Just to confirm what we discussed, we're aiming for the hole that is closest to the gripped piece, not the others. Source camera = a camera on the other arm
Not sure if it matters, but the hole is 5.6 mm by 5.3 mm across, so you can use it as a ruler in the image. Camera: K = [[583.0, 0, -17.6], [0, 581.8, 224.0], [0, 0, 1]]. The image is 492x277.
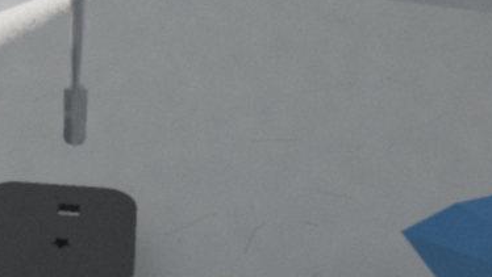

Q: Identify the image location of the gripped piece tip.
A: (74, 142)
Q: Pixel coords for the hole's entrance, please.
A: (61, 242)
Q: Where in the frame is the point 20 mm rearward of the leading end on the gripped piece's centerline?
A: (76, 62)
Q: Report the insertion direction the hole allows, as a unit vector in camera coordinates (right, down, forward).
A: [0.06, 0.81, 0.58]
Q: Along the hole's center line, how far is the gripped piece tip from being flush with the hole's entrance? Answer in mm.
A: 28.9 mm
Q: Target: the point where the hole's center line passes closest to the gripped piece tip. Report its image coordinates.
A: (63, 145)
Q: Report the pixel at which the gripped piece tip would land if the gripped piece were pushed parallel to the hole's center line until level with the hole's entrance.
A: (71, 239)
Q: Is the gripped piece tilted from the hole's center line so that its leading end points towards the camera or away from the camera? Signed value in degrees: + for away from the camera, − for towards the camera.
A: 3
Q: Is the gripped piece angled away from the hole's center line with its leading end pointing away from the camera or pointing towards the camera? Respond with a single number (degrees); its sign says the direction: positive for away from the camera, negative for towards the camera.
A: 3
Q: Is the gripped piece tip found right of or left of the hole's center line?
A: right
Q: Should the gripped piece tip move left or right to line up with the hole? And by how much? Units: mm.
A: 2.7 mm left
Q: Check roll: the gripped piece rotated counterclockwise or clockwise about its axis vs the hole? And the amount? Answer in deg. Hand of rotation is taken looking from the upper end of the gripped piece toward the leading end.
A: 0°
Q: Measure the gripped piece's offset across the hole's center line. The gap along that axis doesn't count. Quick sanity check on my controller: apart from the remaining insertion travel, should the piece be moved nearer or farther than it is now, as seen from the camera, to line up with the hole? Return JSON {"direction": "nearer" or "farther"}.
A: {"direction": "nearer"}
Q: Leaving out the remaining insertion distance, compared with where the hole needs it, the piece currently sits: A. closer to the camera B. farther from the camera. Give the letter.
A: B
